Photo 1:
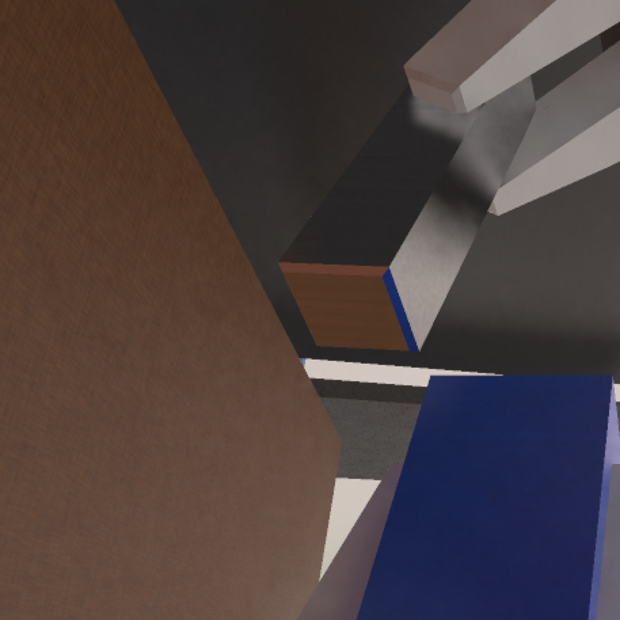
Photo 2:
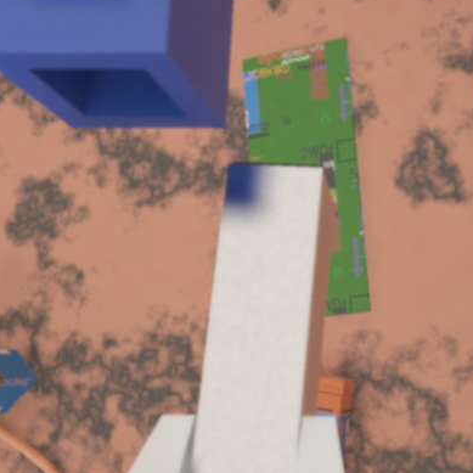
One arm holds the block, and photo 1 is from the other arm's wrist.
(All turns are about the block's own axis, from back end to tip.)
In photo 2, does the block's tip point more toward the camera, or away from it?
away
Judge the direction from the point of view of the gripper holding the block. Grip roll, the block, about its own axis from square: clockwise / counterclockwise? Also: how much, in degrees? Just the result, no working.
counterclockwise, 1.7 degrees
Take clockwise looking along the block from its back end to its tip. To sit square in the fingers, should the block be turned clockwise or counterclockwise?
clockwise
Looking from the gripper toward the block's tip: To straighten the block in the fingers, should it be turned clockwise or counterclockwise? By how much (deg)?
clockwise, 1.7 degrees
